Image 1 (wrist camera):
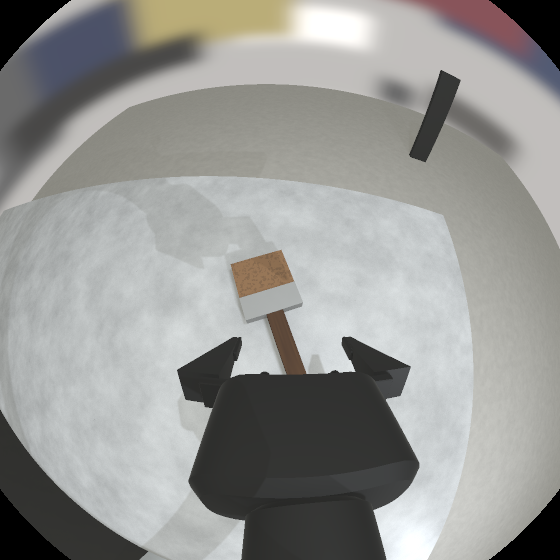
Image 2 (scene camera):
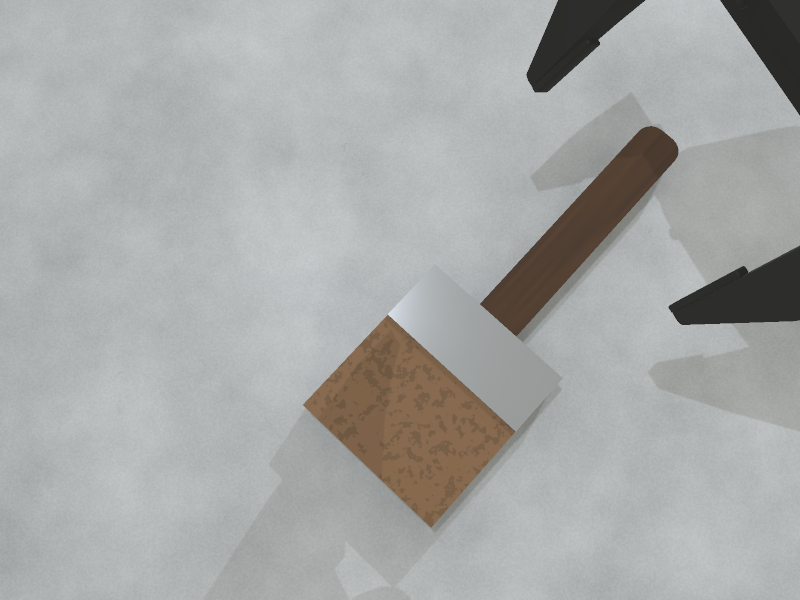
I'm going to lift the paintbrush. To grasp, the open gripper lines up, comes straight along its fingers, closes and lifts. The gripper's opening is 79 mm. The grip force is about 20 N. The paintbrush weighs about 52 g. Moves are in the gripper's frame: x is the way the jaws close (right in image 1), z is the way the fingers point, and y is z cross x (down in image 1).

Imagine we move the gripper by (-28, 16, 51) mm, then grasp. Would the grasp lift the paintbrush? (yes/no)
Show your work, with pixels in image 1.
Open fingertips: (224, 329) and (300, 331)
Their height above the table: 8 mm
Way in: clear.
The fingers overlap it by 8 mm from their tips.
Width at the pads: 18 mm
Once gripped, the pads press on it head-on.
Weight: about 52 g
Center of mass: (272, 307)
The pads can hold that.
Answer: yes
